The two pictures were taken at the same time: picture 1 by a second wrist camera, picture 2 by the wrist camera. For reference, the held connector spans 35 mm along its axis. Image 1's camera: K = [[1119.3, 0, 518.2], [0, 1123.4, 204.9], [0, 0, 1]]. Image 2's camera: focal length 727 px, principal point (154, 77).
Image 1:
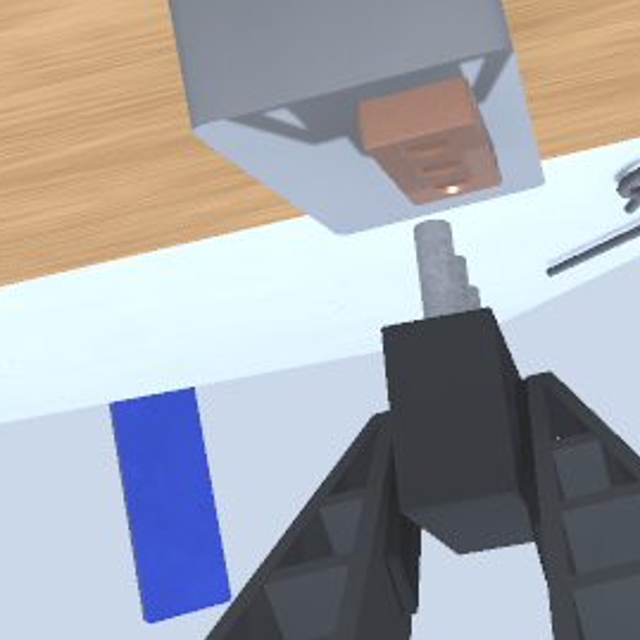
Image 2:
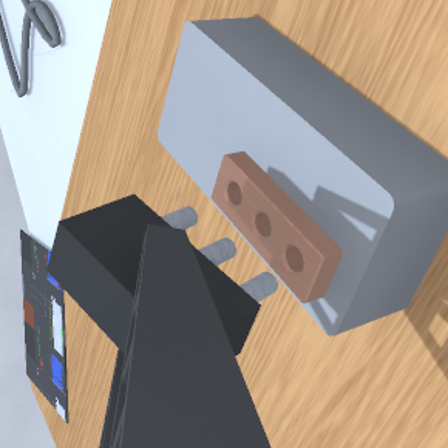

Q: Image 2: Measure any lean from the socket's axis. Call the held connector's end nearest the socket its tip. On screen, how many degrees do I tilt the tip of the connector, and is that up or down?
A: 8°, down
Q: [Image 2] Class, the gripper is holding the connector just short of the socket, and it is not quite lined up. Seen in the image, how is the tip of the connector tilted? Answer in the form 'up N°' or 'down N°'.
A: up 8°
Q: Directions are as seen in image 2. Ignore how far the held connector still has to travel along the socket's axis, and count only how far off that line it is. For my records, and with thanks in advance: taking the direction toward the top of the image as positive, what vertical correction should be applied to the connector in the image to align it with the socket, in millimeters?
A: +3.0 mm
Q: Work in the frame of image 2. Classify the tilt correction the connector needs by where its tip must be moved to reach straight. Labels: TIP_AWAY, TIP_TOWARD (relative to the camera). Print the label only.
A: TIP_TOWARD
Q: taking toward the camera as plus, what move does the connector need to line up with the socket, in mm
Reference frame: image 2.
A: -4.5 mm
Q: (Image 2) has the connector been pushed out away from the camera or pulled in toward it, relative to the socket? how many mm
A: pulled in toward the camera, 4.5 mm
